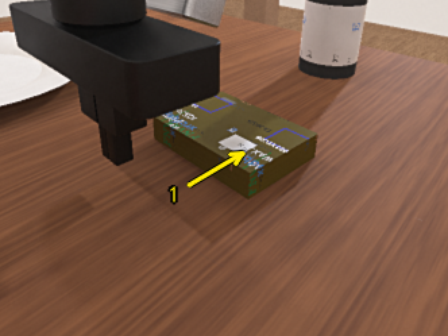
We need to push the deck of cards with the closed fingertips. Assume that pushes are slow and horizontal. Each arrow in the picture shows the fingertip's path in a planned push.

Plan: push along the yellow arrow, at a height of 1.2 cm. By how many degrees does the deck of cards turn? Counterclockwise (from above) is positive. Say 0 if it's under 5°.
13
